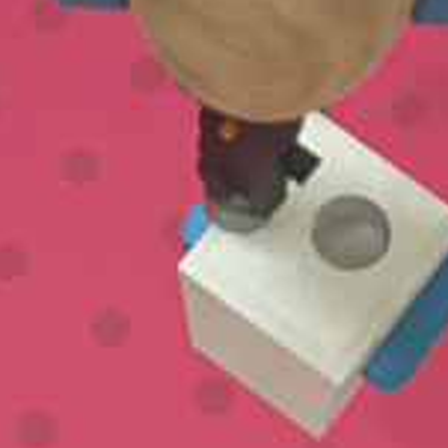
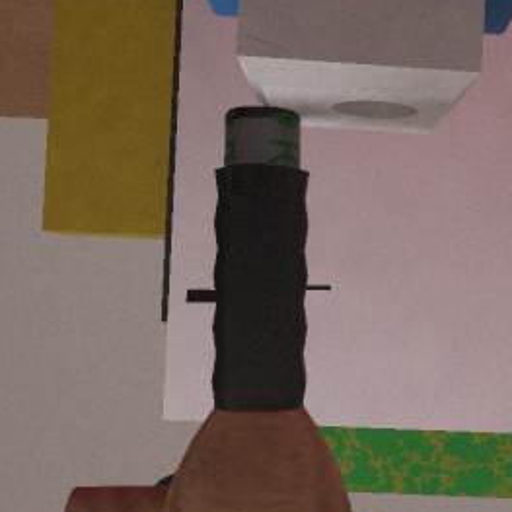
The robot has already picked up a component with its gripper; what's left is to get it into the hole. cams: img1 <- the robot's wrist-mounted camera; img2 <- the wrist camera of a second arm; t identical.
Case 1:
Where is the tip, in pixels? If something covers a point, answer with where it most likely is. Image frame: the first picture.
[239, 199]
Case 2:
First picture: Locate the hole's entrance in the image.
[351, 232]
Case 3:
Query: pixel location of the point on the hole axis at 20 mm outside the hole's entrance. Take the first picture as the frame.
[368, 163]
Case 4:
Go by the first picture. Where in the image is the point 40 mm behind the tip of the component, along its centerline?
[263, 16]
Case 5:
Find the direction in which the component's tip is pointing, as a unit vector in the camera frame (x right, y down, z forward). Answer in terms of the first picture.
[-0.10, 0.19, 0.98]
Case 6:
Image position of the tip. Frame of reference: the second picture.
[263, 114]
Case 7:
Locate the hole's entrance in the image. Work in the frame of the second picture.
[375, 110]
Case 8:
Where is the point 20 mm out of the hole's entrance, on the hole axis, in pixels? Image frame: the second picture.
[365, 294]
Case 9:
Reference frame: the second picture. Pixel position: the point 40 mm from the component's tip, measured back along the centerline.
[258, 470]
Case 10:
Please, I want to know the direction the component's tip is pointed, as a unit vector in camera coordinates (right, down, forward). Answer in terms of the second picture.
[0.01, -1.00, 0.03]
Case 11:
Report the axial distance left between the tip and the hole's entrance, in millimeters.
0.4 mm
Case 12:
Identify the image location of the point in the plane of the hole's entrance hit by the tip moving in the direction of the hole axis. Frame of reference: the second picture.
[263, 111]
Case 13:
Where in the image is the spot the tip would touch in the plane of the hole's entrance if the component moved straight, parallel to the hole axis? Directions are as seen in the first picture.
[239, 201]
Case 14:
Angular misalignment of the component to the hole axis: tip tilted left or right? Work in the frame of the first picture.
Left
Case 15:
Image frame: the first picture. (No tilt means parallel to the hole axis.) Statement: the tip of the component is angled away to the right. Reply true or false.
false
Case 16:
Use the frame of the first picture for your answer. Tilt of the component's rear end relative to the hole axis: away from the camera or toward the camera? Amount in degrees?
Away, 1 degree
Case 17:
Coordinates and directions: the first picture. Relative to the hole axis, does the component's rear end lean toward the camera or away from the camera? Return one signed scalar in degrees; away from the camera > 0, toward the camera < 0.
1
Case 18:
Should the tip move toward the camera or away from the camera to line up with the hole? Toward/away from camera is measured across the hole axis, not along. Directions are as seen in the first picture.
Toward
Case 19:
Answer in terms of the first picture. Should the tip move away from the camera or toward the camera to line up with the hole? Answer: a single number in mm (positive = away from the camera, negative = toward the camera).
-2.2
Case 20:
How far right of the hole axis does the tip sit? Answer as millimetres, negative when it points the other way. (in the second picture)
-12.2
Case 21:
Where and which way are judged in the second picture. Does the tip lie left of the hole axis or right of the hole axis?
Left
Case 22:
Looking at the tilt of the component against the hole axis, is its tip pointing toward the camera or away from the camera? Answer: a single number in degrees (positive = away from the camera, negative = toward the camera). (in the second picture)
2
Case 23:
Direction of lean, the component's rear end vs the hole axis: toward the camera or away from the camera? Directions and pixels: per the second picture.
Toward
